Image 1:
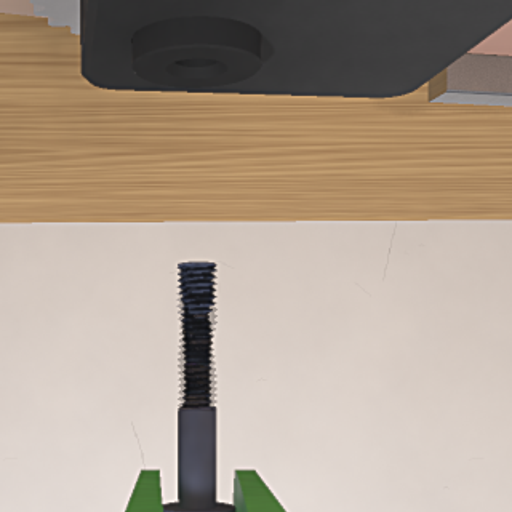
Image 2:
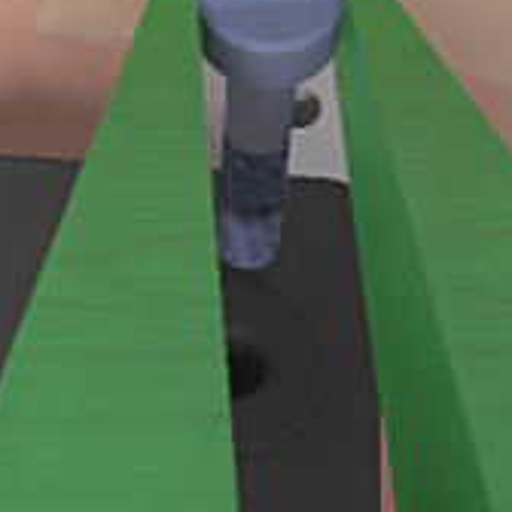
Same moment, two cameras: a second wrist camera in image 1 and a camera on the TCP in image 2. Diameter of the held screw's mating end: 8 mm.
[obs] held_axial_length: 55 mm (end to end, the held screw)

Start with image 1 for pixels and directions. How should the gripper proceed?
It's lined up and straight, so push it straight in.
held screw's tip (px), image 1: (197, 263)
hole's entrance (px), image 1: (196, 68)
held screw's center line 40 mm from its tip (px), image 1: (197, 467)
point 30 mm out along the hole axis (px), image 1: (196, 227)
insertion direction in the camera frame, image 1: [0.00, -1.00, -0.08]
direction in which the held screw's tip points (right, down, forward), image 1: [-0.01, -1.00, -0.08]
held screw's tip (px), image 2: (247, 241)
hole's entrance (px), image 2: (236, 363)
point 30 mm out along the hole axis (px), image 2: (246, 267)
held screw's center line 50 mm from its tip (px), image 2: (268, 15)
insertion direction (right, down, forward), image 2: [-0.02, 0.62, 0.78]
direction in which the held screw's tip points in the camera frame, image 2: [-0.01, 0.62, 0.78]
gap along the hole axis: 37 mm
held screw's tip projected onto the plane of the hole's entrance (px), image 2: (235, 362)
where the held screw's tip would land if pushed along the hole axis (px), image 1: (197, 69)
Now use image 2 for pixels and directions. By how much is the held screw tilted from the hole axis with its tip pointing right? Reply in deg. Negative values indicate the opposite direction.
0
